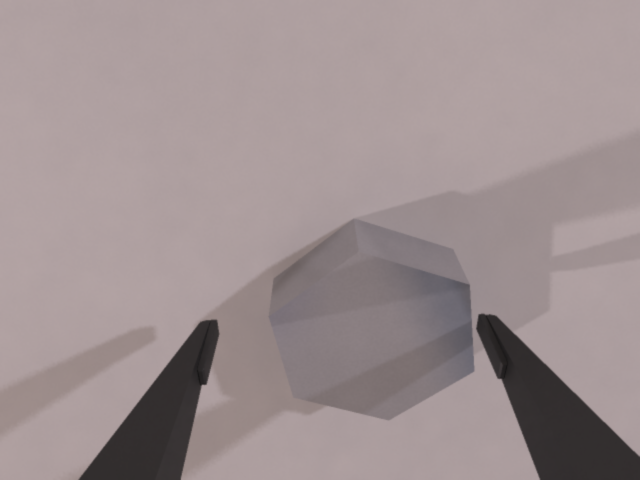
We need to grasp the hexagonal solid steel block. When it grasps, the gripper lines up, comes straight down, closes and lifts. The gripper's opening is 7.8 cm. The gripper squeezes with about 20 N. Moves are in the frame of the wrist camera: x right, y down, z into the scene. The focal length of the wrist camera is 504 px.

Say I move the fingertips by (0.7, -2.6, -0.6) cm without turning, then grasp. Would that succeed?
No.

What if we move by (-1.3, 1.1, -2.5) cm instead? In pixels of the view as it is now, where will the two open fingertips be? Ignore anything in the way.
(146, 385) and (454, 379)

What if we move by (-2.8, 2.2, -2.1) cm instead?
(95, 423) and (394, 417)

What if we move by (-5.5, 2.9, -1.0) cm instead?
(16, 436) and (292, 430)

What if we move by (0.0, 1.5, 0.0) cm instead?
(218, 374) and (476, 369)

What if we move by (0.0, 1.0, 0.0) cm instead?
(218, 360) and (476, 354)
